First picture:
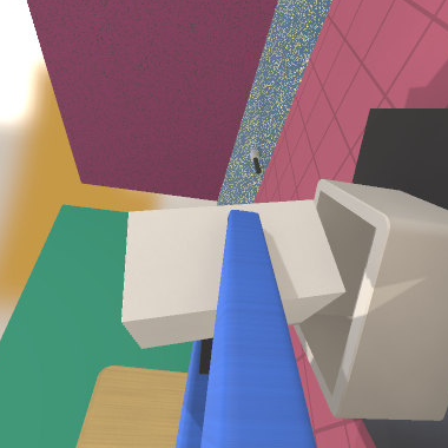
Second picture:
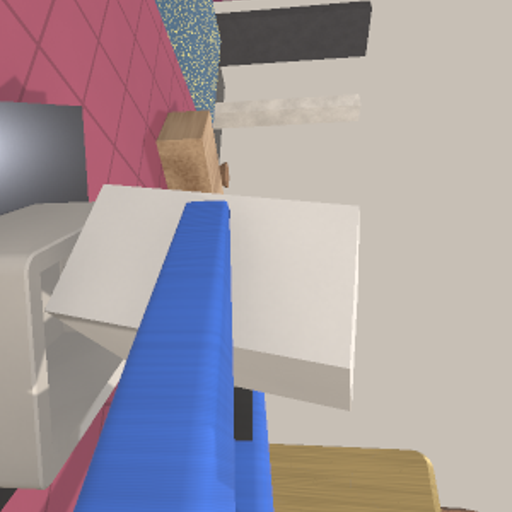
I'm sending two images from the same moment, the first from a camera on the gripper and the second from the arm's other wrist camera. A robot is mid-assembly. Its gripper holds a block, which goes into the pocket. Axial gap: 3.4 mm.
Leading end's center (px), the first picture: (305, 266)
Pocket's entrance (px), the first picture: (325, 279)
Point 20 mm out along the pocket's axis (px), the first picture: (250, 271)
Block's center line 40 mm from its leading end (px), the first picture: (156, 283)
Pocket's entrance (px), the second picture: (103, 309)
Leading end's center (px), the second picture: (117, 280)
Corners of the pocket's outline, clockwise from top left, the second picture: (40, 272), (135, 214), (142, 332), (53, 459)
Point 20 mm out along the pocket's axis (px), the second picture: (203, 309)
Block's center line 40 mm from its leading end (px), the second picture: (325, 312)
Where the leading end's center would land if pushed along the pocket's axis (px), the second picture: (101, 280)
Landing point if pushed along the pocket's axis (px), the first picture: (316, 268)

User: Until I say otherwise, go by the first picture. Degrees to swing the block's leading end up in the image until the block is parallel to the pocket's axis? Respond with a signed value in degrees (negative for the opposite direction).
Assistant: -11

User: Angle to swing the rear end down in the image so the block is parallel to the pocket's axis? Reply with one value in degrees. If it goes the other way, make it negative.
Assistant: -11

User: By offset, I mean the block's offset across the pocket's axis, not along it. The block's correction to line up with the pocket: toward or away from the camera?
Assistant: Toward

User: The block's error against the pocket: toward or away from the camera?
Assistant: Away

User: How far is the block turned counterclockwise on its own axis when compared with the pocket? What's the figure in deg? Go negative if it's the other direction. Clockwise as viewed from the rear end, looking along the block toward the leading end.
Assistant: -41

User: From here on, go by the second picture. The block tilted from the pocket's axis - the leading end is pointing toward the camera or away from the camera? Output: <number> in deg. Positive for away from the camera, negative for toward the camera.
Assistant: 7

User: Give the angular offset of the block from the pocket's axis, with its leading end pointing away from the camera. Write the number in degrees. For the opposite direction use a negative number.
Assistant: 7
